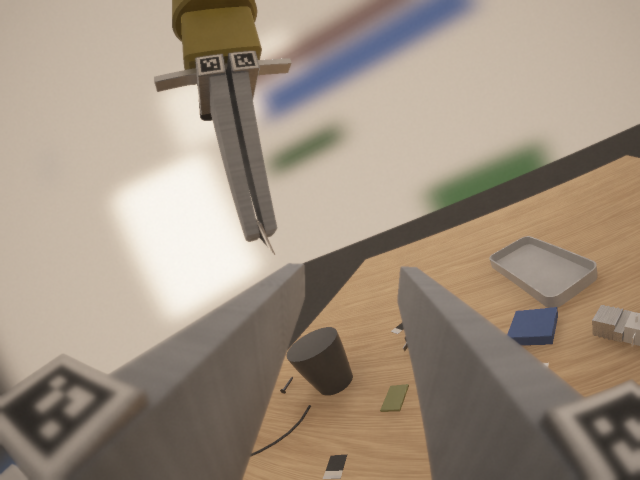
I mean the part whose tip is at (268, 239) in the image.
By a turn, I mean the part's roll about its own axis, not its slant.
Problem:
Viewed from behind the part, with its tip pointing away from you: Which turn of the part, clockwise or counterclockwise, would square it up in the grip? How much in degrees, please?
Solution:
Counterclockwise, 13°
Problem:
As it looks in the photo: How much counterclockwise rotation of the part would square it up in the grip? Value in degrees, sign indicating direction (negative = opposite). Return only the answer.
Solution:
-13
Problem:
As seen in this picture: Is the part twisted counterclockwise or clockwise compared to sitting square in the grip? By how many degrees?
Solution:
Counterclockwise, 13°
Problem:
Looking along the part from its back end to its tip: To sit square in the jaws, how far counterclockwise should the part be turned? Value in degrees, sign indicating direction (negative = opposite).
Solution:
13
